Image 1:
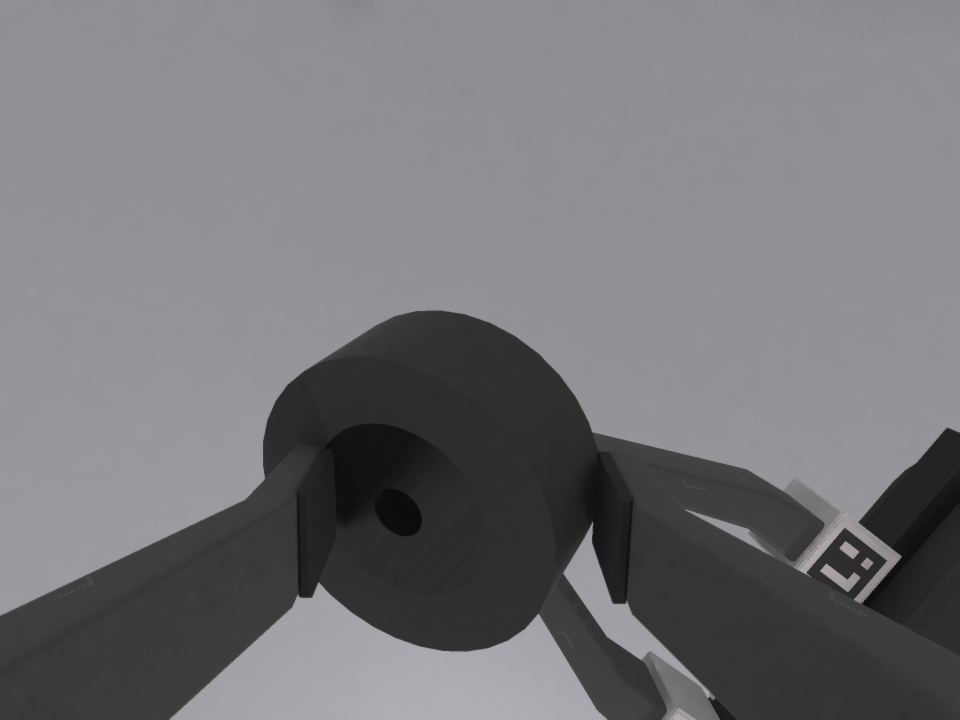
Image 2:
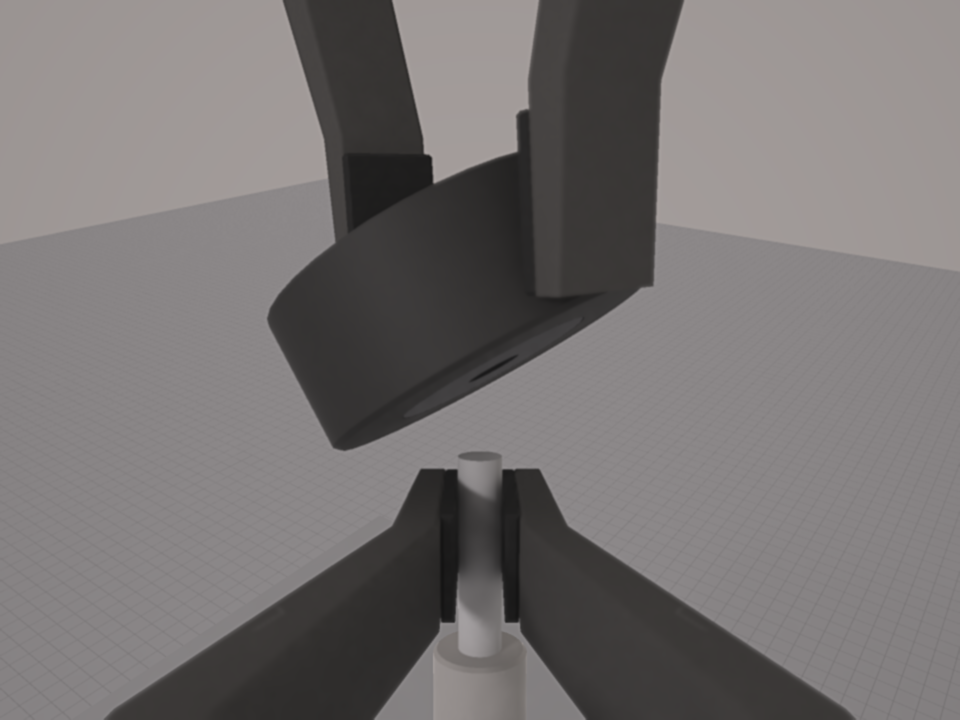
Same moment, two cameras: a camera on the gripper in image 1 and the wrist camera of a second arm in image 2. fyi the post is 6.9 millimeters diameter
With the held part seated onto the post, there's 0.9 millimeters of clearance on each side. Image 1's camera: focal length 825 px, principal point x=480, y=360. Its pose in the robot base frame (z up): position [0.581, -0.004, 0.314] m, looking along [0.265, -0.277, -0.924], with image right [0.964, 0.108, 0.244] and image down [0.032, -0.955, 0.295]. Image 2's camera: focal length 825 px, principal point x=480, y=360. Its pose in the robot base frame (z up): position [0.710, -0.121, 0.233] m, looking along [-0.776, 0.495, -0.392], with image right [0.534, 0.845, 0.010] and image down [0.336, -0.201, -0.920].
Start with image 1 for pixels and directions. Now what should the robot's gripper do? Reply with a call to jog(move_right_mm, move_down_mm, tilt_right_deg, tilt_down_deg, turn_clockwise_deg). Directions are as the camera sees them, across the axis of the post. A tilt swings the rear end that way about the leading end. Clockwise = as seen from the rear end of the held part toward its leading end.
jog(-3.7, -0.3, 27, -15, 0)
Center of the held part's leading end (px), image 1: x=459, y=449
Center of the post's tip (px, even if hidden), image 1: x=441, y=430
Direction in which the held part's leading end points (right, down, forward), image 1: [0.44, -0.38, 0.82]
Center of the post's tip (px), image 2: x=480, y=456
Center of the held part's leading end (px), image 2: x=493, y=368
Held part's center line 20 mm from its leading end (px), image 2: x=429, y=253
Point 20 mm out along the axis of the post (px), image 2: x=480, y=327
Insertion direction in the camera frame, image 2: [0.00, 0.99, 0.11]
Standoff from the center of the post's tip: 14.0 mm
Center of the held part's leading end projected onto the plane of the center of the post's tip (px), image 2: x=493, y=460
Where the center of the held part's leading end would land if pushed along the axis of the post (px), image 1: x=460, y=431
